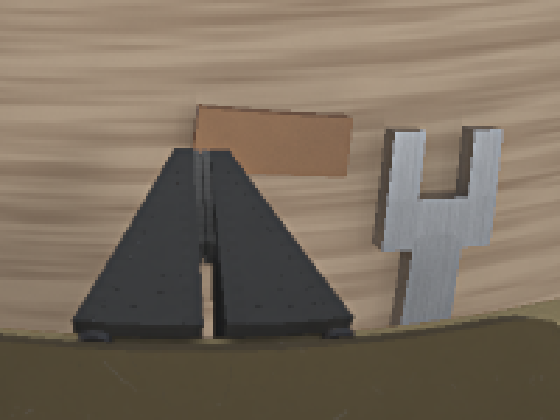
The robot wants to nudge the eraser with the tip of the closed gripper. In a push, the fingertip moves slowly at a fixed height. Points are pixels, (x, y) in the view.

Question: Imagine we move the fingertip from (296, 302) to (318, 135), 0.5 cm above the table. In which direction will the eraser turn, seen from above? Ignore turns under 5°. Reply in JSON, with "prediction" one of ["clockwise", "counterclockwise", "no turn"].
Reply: {"prediction": "counterclockwise"}
